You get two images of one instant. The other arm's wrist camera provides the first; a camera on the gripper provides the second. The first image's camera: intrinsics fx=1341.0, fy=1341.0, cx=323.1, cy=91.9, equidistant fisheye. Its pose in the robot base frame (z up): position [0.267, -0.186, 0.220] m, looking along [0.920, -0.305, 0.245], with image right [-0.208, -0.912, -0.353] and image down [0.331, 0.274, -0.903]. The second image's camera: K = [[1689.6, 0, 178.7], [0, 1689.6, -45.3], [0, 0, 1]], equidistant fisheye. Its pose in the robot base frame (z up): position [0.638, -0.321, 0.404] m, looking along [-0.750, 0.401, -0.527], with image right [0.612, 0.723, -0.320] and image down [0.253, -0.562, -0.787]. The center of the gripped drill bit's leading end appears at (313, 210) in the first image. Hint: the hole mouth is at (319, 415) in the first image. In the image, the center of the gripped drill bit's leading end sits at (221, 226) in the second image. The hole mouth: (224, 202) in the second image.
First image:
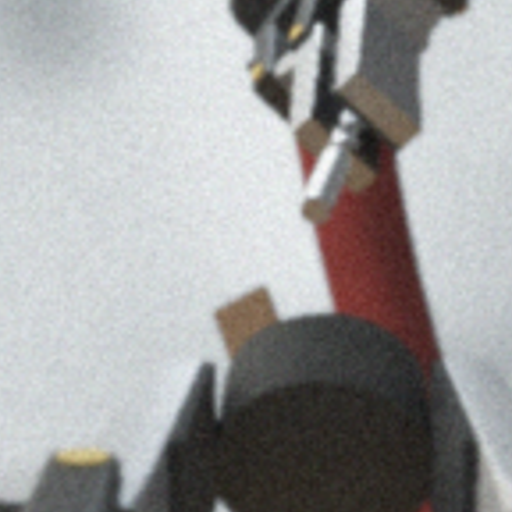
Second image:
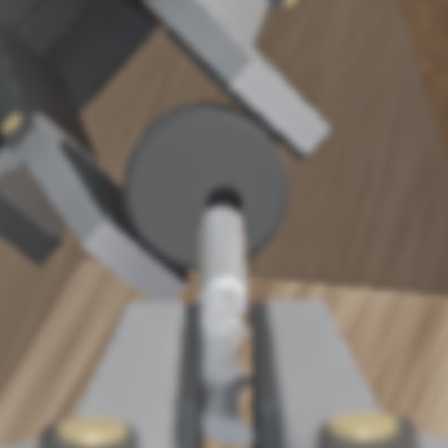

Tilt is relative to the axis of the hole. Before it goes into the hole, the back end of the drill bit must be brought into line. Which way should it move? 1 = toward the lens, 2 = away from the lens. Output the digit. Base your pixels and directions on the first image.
1
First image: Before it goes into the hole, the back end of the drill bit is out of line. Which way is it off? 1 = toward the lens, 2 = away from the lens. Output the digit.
2
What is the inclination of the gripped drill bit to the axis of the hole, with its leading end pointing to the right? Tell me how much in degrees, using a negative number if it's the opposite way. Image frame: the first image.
-7
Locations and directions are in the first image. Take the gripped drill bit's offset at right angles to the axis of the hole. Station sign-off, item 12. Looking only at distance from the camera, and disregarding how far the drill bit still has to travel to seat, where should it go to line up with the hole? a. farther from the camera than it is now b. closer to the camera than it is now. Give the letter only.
a
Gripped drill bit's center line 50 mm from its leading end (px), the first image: (350, 130)
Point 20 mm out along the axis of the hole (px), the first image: (323, 338)
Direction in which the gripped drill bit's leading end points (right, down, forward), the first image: [-0.15, 0.25, -0.96]
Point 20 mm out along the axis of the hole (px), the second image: (224, 219)
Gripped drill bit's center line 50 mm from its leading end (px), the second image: (225, 373)
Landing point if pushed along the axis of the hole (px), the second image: (221, 179)
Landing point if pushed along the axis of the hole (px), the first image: (300, 397)
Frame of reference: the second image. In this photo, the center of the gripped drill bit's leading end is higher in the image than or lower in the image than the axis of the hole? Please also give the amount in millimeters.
Higher, 4 mm
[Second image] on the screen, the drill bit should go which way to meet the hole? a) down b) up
a
